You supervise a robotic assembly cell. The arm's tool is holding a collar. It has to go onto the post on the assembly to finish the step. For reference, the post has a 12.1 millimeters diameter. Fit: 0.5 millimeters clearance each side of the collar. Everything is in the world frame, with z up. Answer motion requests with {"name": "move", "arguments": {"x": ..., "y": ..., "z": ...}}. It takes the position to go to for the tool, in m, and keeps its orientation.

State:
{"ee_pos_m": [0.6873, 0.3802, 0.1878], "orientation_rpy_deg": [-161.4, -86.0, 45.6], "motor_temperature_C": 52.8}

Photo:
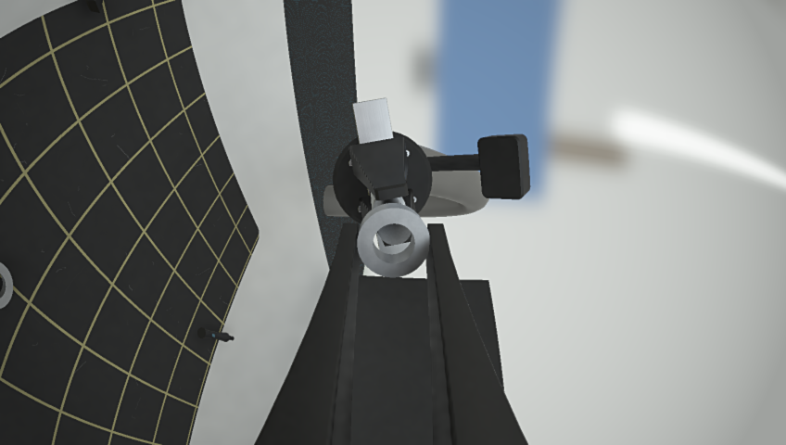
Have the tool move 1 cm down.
{"name": "move", "arguments": {"x": 0.6873, "y": 0.3802, "z": 0.1778}}
